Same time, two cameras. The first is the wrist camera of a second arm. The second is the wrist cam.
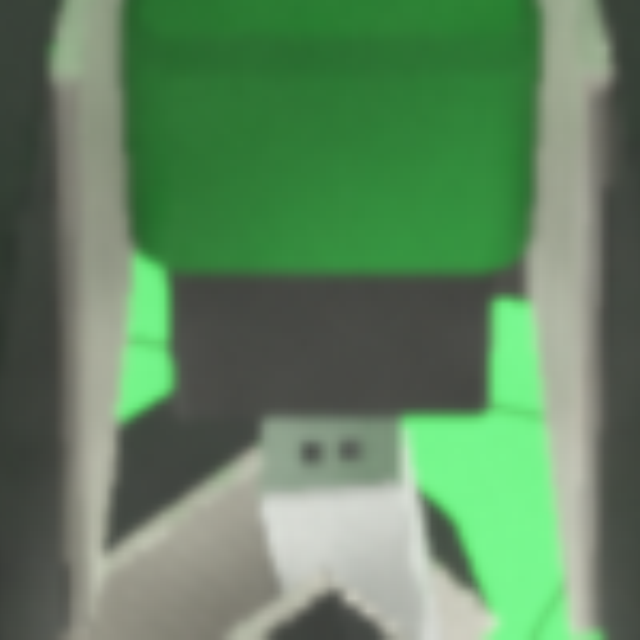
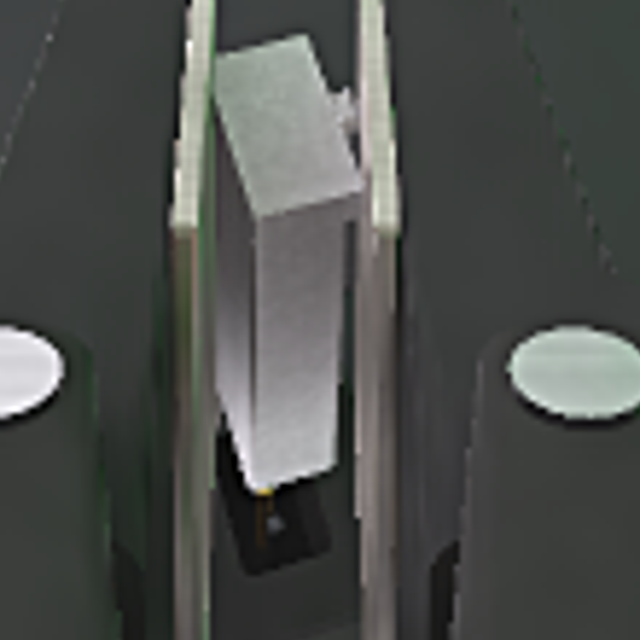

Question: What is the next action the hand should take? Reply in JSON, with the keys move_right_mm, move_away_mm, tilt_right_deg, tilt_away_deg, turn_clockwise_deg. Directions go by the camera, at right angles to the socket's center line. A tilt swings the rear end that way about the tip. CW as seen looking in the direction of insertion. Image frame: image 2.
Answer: {"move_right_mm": 0.0, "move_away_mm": 0.0, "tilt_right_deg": 0, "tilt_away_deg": -8, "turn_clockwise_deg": 0}
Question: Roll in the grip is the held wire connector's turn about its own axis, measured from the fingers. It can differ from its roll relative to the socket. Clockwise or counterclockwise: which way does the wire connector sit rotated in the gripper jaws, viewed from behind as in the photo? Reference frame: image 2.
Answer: Counterclockwise
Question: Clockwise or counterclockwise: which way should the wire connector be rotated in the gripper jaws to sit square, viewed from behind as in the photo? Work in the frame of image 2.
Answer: Clockwise
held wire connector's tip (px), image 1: (331, 451)
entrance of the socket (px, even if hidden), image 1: (331, 311)
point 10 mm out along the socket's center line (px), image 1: (331, 453)
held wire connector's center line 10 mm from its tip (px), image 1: (355, 573)
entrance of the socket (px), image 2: (270, 494)
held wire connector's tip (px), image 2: (272, 418)
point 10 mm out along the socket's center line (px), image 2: (271, 417)
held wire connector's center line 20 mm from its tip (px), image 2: (279, 179)
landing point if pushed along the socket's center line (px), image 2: (270, 494)
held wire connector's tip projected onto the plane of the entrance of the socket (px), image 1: (331, 310)
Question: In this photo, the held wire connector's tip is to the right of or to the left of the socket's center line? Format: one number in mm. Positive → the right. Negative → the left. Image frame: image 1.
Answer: 0.0
